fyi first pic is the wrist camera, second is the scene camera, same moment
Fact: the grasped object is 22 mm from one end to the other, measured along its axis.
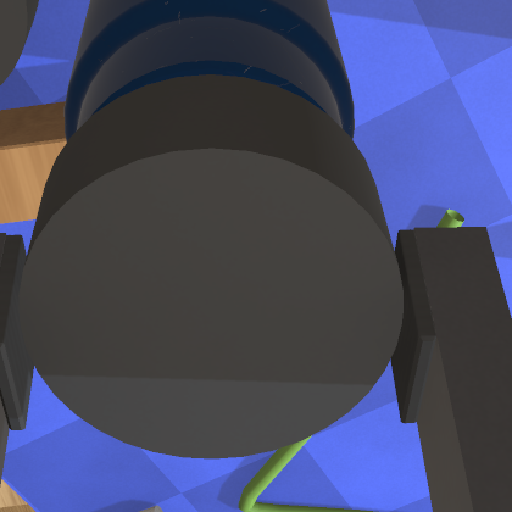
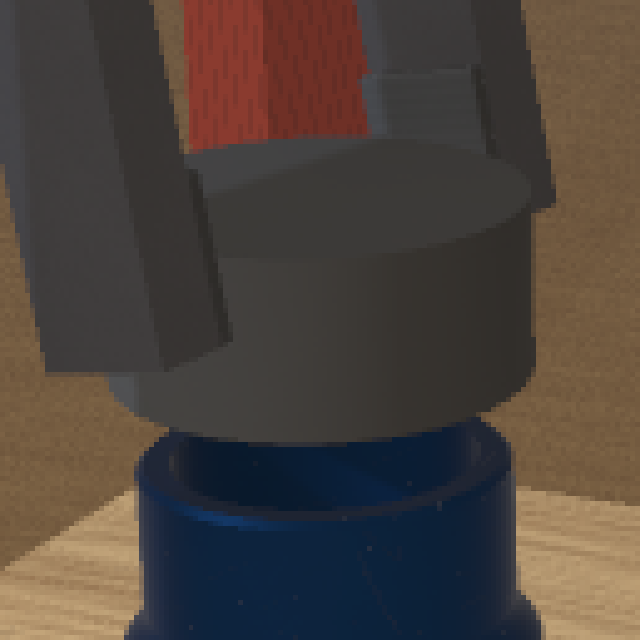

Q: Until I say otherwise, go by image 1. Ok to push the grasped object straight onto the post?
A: Yes. It's lined up and straight, so push it straight on.
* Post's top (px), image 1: (210, 199)
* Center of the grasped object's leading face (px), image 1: (211, 234)
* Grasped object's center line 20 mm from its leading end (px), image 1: (212, 310)
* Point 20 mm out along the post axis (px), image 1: (211, 268)
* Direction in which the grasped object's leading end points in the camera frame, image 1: [-0.03, -0.60, 0.80]
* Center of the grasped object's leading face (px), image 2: (321, 370)
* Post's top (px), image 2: (324, 454)
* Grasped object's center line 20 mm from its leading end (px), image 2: (315, 214)
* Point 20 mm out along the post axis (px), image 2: (317, 299)
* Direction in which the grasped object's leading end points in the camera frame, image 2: [0.02, 0.95, 0.30]
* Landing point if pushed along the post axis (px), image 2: (325, 454)
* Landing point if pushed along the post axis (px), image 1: (211, 198)

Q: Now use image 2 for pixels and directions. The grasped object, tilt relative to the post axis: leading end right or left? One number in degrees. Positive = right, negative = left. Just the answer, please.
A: 0
